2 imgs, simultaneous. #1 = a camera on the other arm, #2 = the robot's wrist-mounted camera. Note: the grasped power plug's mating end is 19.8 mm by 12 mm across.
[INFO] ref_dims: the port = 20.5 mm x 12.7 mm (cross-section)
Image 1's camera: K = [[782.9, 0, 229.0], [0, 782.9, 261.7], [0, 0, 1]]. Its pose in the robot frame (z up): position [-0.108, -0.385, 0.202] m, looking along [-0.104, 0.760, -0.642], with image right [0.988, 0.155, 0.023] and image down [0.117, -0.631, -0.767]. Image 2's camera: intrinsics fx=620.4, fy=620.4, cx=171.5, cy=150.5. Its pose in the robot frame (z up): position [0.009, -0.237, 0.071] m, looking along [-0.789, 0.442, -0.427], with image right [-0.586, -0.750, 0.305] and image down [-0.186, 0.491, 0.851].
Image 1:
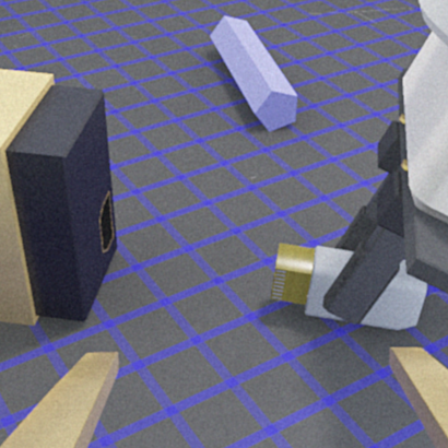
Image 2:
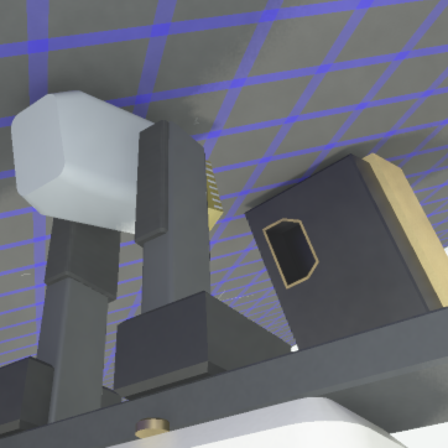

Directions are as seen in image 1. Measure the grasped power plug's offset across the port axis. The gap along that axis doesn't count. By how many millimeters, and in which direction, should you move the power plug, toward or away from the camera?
2.4 mm away from the camera
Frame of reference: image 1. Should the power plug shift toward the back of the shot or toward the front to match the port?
Toward the back
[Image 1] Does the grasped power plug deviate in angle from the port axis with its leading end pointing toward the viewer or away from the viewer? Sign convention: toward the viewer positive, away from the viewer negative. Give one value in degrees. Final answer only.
+2
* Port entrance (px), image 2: (291, 249)
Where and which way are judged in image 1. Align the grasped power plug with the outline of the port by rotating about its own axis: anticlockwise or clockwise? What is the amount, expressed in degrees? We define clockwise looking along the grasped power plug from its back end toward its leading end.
5° anticlockwise
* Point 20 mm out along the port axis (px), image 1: (158, 231)
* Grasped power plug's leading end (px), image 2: (198, 195)
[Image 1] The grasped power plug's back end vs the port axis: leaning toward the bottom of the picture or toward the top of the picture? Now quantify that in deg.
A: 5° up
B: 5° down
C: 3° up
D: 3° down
D
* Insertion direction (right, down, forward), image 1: [-0.99, -0.12, 0.10]
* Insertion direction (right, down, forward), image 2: [0.59, 0.19, 0.79]
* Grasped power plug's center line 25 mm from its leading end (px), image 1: (342, 285)
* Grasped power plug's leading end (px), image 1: (274, 274)
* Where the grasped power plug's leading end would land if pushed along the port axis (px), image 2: (305, 220)
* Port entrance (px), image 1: (106, 225)
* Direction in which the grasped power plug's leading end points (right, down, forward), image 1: [-0.98, -0.16, 0.06]
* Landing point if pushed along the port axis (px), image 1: (101, 253)
